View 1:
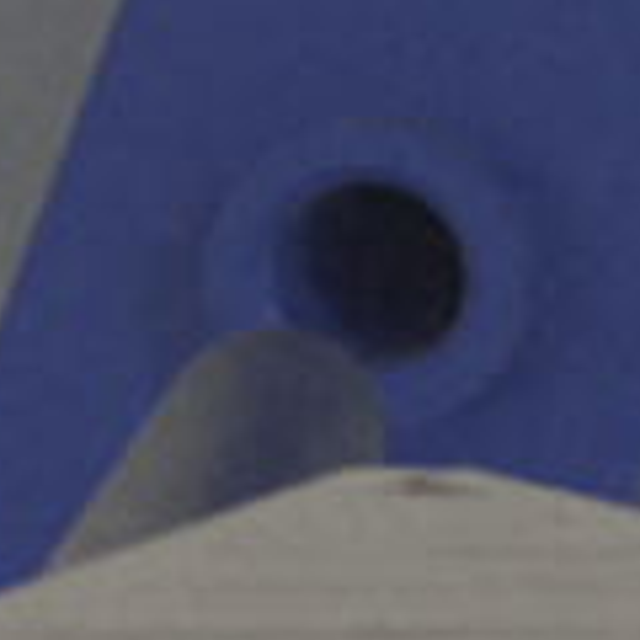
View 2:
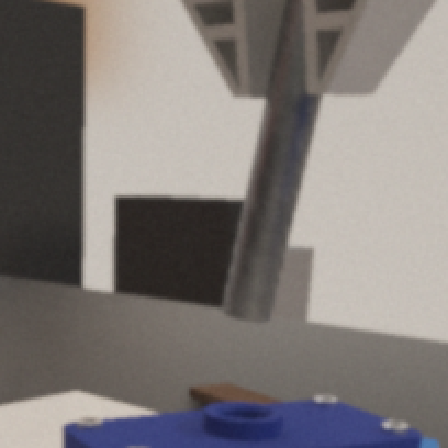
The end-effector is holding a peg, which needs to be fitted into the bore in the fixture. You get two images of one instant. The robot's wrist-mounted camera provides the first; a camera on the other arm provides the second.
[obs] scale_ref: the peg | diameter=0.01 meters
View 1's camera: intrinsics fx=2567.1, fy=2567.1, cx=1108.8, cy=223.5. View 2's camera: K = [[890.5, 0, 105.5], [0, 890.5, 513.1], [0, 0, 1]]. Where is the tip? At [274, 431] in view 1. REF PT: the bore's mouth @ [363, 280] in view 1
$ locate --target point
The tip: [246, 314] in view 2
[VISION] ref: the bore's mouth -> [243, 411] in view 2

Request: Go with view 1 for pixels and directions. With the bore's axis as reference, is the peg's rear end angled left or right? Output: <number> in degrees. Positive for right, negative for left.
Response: +10
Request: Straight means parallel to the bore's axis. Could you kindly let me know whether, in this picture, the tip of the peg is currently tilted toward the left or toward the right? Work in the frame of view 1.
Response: The tip is tilted toward the left.
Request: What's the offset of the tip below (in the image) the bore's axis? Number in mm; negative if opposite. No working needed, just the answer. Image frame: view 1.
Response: +3
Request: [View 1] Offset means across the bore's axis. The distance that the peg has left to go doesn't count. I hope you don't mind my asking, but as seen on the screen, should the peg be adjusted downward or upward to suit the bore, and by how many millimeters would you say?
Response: Upward, 3 mm
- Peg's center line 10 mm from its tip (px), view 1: [248, 486]
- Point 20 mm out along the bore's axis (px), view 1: [250, 354]
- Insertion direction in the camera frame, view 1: [-0.02, -0.15, 0.99]
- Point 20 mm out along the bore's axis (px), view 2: [250, 316]
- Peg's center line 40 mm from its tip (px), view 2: [293, 98]
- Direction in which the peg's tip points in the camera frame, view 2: [-0.14, 0.87, 0.47]
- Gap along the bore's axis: 21 mm
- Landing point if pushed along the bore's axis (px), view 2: [238, 415]
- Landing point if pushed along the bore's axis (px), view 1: [388, 343]
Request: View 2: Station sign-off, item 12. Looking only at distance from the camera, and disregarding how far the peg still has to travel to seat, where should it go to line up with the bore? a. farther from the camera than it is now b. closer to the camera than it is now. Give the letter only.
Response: a
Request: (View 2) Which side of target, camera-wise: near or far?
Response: Near.
